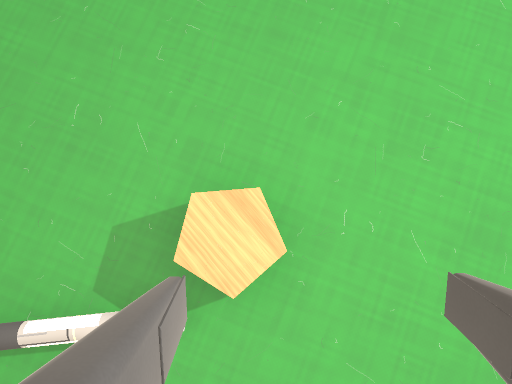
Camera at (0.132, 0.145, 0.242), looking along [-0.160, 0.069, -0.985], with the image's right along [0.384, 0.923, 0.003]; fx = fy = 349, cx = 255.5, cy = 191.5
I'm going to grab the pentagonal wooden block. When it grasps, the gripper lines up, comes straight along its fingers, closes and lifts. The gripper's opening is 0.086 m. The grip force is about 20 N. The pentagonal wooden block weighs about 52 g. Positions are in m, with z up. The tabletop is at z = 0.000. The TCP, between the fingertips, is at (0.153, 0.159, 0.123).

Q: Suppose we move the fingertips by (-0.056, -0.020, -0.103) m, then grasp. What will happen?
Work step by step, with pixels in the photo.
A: Open fingertips: (157, 207) and (291, 205)
Their height above the table: 0.020 m
Way in: clear.
The fingers overlap it by 0.011 m from their tips.
Width at the pads: 0.055 m
Once gripped, the pads press on it about 20° from head-on.
Weight: about 52 g
Center of mass: (230, 238)
The pads can hold that.
Answer: It's held firmly, and lifts cleanly.

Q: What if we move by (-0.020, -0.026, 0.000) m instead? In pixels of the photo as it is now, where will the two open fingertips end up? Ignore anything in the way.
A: (91, 272) and (348, 269)

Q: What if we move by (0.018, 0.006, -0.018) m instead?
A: (226, 330) and (455, 327)

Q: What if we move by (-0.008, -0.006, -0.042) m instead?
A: (185, 273) and (376, 270)

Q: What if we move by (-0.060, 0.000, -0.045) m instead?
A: (160, 167) and (337, 165)
